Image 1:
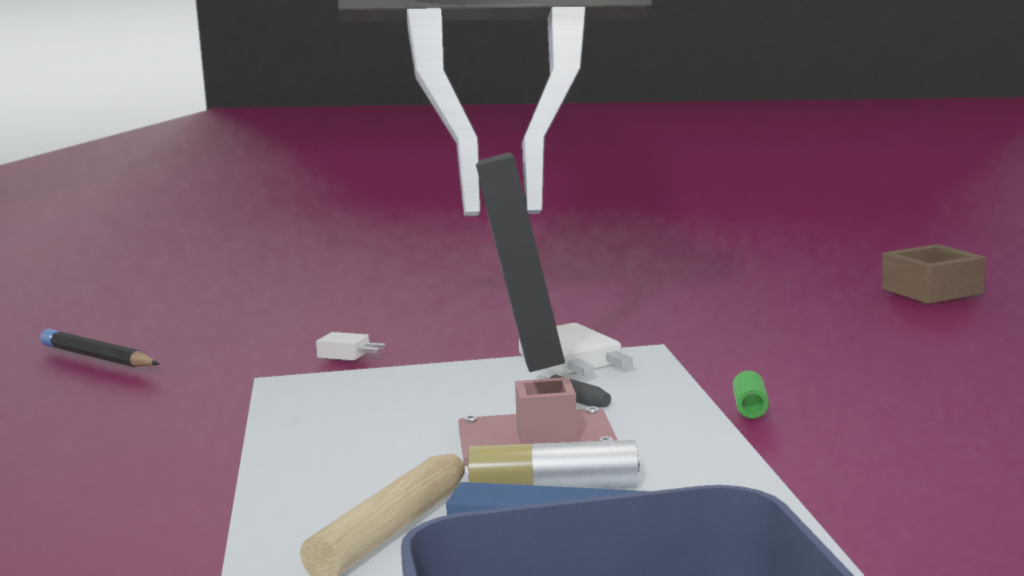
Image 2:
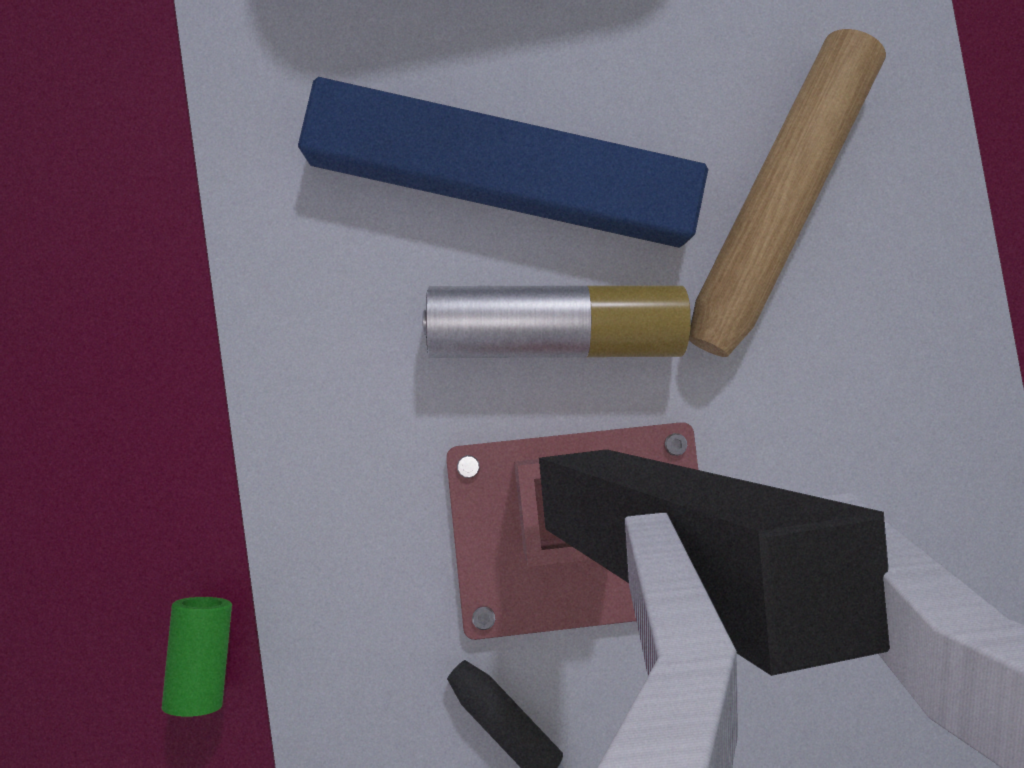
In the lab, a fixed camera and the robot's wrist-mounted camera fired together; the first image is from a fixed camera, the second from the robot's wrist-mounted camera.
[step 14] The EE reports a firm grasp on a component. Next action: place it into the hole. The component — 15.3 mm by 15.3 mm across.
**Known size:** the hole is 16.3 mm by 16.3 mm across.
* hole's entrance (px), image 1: [544, 387]
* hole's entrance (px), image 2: [572, 510]
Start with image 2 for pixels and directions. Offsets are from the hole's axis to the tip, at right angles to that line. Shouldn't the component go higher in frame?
No
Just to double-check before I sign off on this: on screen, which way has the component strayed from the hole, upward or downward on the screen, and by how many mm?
Upward, 6 mm
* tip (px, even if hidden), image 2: [575, 488]
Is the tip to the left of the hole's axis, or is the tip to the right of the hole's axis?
left
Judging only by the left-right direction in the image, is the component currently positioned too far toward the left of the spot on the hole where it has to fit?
Yes
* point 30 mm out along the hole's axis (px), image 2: [590, 526]
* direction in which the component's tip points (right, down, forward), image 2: [-0.23, 0.00, 0.97]
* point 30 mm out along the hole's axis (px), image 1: [541, 318]
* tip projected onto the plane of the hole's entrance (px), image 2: [569, 484]
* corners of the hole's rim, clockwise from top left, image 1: [523, 382], [561, 380], [566, 392], [527, 395]
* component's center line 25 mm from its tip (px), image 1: [531, 306]
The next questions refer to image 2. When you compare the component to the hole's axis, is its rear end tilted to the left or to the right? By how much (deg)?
right, 12 degrees
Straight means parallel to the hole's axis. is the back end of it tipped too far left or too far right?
right
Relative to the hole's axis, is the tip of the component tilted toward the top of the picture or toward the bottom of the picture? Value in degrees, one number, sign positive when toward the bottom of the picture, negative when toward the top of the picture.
-3
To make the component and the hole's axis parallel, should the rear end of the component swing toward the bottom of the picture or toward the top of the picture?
up
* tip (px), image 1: [545, 364]
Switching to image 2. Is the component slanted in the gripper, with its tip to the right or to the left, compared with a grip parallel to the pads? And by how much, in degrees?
left, 13 degrees
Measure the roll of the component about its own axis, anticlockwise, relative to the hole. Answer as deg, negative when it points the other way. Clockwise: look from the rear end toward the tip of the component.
0
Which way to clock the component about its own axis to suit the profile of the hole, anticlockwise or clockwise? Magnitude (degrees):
0 degrees
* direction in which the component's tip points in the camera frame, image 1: [0.24, 0.95, 0.18]
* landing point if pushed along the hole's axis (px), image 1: [546, 392]
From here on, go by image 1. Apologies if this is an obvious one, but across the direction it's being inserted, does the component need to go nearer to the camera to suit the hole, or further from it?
further
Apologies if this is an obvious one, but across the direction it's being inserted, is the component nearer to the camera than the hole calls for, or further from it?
nearer
